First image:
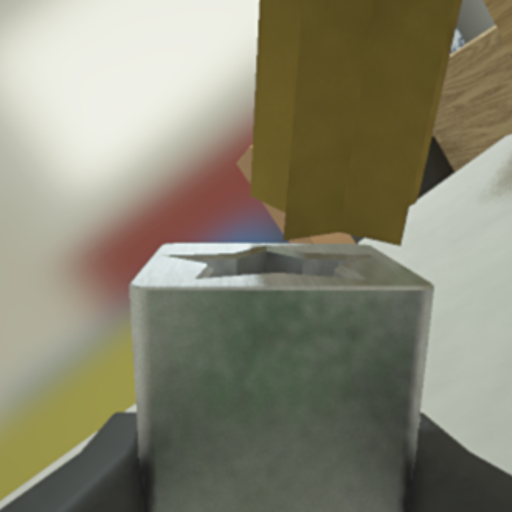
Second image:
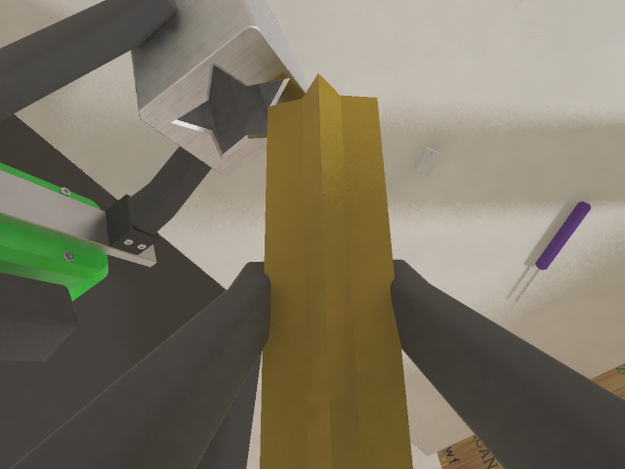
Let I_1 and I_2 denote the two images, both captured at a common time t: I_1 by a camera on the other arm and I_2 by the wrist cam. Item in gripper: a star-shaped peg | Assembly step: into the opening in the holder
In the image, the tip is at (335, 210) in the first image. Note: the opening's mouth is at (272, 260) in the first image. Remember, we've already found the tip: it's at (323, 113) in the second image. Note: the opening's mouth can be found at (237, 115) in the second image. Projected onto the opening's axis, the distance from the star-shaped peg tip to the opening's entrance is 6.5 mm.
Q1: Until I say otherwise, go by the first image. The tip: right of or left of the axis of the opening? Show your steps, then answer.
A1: Tip at (335, 210), opening at (272, 260)
Gap along the axis ≈ 6.5 mm
Pushed straight in, it lands at (333, 242)
Its miss has a component of 59.3 px right
Scale that way ≈ 5.35 px/mm
Offset = 59.3 / 5.35 = 11.1 mm
Answer: right
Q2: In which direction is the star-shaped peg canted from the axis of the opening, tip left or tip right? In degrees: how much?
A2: 4 deg left
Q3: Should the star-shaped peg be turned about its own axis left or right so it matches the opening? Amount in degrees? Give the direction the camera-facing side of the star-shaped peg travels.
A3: 3 deg right
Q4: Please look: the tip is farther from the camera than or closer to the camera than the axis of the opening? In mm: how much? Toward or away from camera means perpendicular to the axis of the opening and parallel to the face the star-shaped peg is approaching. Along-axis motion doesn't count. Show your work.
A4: The first image: tip at (335, 210), opening at (272, 260)
The second image: tip at (323, 113), opening at (237, 115)
Let g be the gap along the axis, d the offset away from the first image's camera, and s the offset to the right in the first image
s ≈ 11.1 mm
In the first image it looks 10.2 mm out along the axis: 0.99 g + 0.15 d - 0.01 s = 10.2
In the second image it looks 27.2 mm across the axis (right is positive): 0.95 d + 0.31 s = 27.2
Solving: g = 6.6 mm, d = 25.0 mm
Answer: 25.0 mm farther
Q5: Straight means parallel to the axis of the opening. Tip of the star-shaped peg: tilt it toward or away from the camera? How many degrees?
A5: Toward, 19°
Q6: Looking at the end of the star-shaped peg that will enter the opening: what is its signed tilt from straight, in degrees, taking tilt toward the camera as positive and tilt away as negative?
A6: -19°
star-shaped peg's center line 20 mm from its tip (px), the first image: (349, 106)
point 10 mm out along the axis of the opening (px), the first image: (274, 199)
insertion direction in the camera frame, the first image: [0.00, 0.94, 0.33]
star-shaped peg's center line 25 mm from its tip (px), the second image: (325, 180)
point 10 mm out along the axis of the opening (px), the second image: (244, 136)
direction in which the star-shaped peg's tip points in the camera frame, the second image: [-0.02, -0.94, 0.33]
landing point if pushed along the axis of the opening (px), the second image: (317, 100)
